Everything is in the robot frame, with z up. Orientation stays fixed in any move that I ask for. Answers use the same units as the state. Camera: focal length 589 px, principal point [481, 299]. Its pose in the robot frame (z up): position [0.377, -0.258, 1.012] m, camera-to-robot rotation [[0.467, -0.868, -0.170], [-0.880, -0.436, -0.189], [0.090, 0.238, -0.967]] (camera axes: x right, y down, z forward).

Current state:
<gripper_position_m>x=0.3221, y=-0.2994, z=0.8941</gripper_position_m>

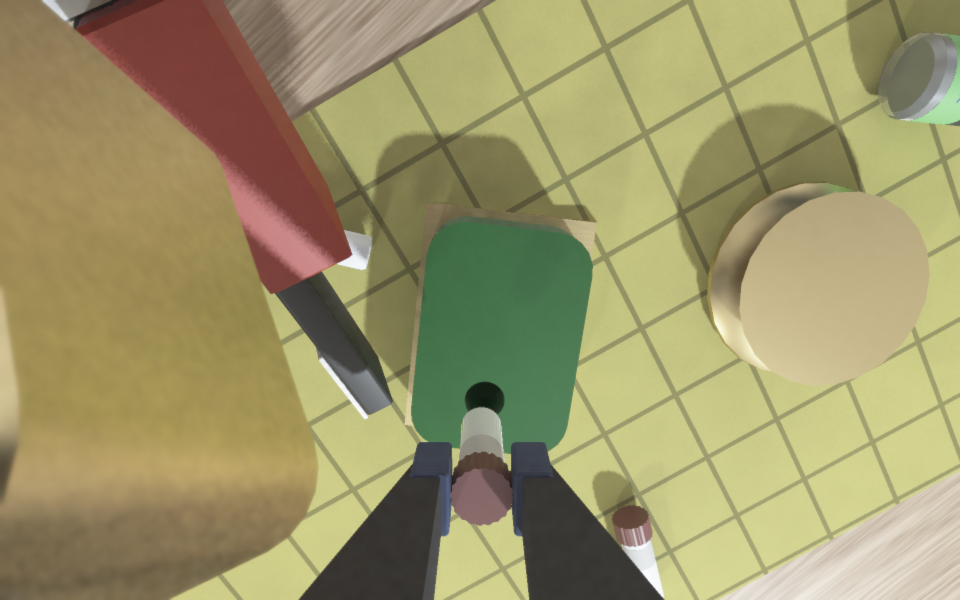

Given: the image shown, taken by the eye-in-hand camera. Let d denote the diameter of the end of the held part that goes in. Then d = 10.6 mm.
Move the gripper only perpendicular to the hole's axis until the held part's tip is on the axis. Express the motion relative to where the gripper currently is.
x=-0.0016, y=-0.0024, z=0.0001
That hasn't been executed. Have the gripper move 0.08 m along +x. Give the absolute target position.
x=0.4021, y=-0.2994, z=0.8941
